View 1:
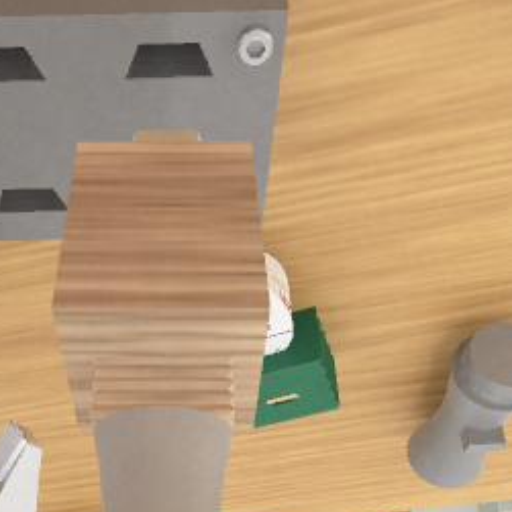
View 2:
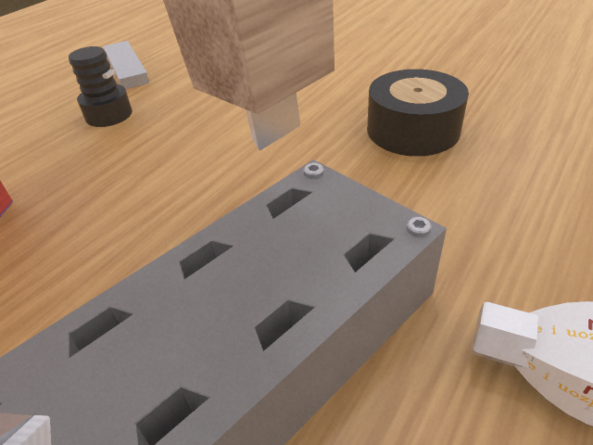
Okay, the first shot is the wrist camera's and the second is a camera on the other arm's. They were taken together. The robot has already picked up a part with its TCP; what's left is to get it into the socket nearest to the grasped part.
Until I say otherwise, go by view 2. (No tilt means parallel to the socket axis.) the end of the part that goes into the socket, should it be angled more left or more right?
left
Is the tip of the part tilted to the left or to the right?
The tip is tilted to the right.
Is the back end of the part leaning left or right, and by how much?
Left, 4°
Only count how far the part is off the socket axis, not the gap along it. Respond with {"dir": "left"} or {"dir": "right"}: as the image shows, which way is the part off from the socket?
{"dir": "left"}
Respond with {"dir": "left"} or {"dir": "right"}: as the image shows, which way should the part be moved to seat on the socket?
{"dir": "right"}
